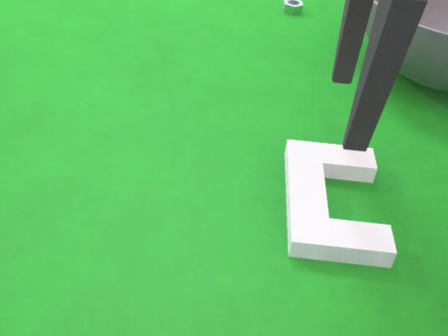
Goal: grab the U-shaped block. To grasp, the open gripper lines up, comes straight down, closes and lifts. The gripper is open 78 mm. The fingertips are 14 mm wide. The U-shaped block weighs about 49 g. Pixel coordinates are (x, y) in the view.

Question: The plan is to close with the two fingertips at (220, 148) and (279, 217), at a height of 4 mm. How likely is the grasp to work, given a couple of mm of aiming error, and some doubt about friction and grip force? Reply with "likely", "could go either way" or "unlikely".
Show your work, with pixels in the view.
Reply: Way in: a finger hits the U-shaped block at (290, 209).
Answer: unlikely
